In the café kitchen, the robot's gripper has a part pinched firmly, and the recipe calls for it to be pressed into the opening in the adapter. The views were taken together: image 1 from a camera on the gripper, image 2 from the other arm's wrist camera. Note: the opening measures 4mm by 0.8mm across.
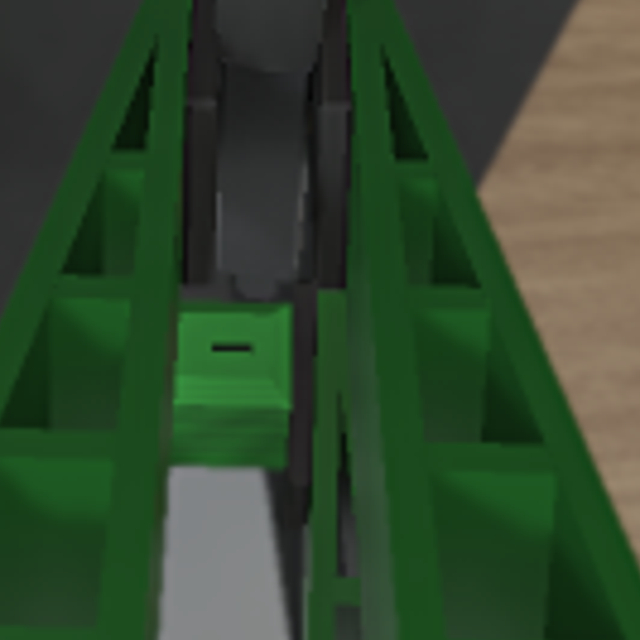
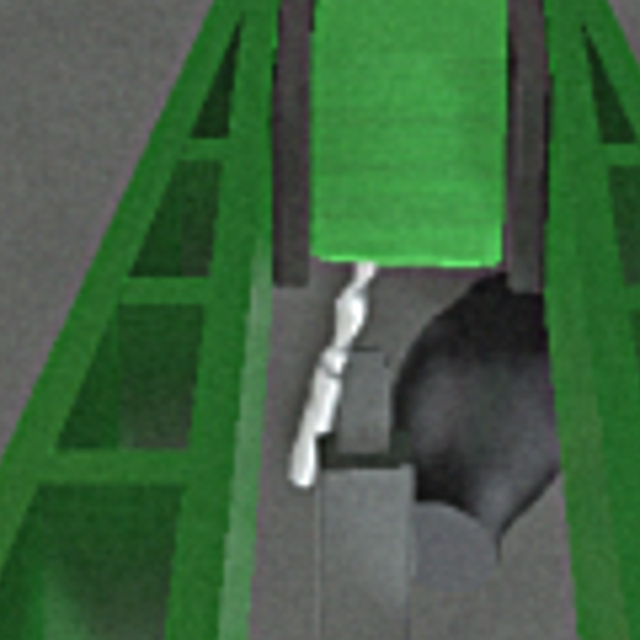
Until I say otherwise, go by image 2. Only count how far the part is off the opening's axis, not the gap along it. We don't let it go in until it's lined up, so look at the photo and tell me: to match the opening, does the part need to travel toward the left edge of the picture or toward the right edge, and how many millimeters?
Toward the right edge, 2.0 mm

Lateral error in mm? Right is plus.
-2.0 mm

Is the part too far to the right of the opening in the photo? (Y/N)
N
